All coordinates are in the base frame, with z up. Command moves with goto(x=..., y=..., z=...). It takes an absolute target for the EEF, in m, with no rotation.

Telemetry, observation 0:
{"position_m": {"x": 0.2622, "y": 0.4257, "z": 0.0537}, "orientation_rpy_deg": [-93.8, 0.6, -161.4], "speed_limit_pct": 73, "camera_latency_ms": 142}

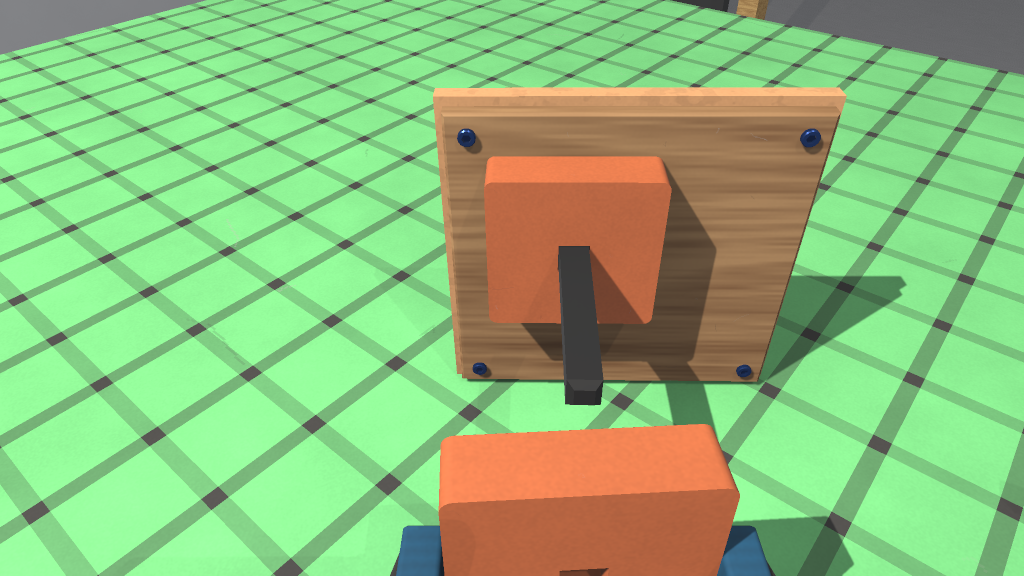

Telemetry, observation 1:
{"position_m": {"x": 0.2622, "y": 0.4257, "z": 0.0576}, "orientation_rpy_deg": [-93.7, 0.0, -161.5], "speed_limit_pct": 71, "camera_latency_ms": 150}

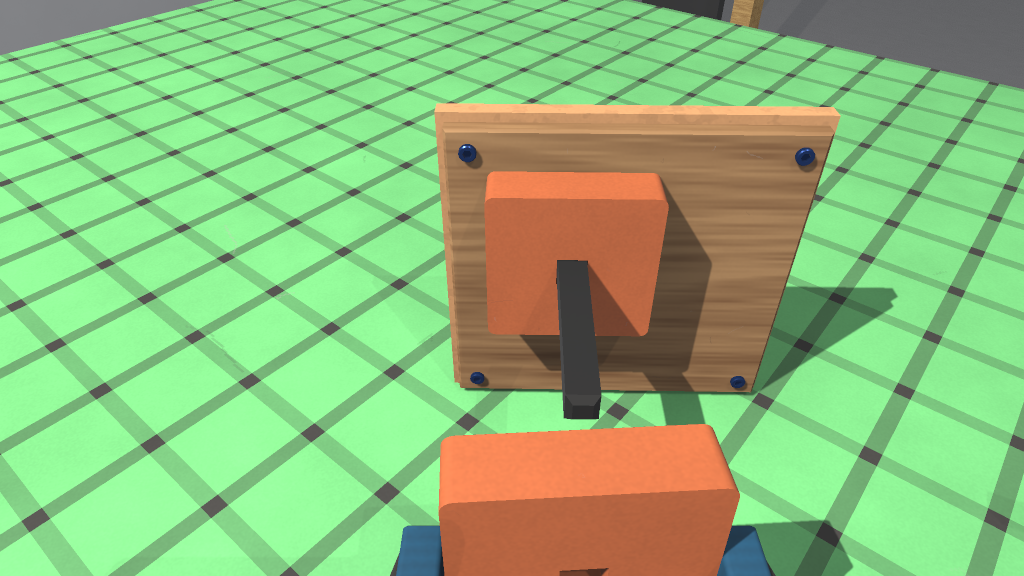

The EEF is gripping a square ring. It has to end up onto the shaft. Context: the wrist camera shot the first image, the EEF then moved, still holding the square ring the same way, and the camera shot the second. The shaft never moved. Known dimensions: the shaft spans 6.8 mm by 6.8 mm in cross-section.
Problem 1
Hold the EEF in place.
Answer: goto(x=0.2622, y=0.4257, z=0.0576)

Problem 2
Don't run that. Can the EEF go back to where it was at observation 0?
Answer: goto(x=0.2622, y=0.4257, z=0.0537)
